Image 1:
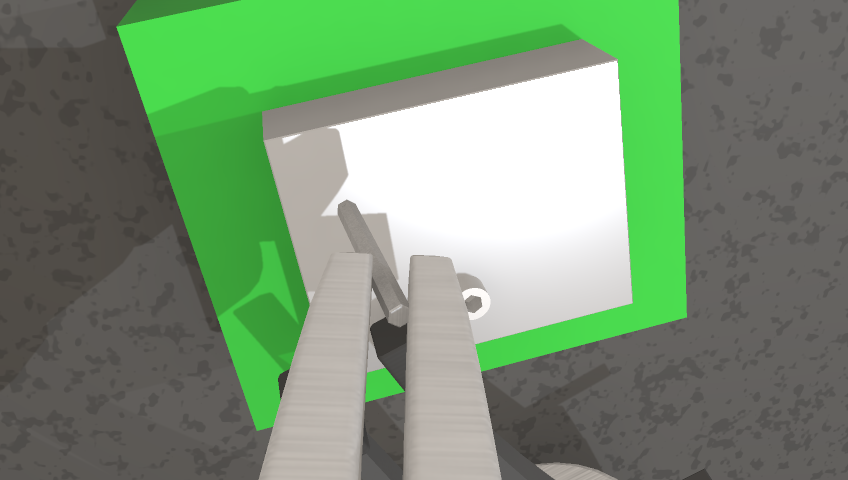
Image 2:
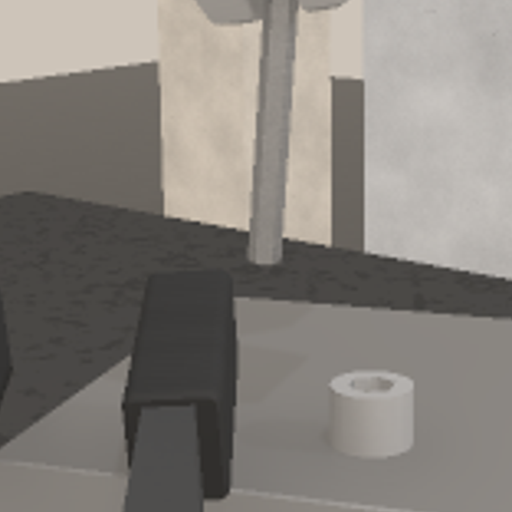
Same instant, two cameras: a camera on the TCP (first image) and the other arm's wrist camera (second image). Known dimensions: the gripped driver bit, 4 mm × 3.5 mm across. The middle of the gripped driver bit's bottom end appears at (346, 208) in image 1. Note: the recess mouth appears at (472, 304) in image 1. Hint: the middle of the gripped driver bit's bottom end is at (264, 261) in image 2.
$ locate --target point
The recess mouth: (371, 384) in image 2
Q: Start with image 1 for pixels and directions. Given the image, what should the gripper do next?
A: Swing the gripped driver bit's back end 5° left, pivoting on its tip. Twist it 13° counterclockwise, as seen from its back end. Move the gripped driver bit 16.8 mm right and 33.5 mm to the far side. Then guide it straight in.
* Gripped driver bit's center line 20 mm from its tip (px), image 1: (367, 251)
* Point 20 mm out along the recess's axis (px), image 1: (497, 354)
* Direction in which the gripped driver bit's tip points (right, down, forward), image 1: [-0.27, -0.41, 0.87]
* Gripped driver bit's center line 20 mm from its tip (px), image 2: (274, 97)
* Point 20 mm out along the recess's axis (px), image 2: (371, 180)
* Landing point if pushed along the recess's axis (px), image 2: (264, 286)
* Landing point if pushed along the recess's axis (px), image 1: (344, 202)

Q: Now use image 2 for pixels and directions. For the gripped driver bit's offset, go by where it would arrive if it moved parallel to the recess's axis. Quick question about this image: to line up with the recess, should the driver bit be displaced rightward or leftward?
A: It should be displaced rightward.

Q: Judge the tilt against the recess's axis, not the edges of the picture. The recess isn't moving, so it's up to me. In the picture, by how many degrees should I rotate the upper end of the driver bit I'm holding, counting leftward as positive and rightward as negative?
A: 5°
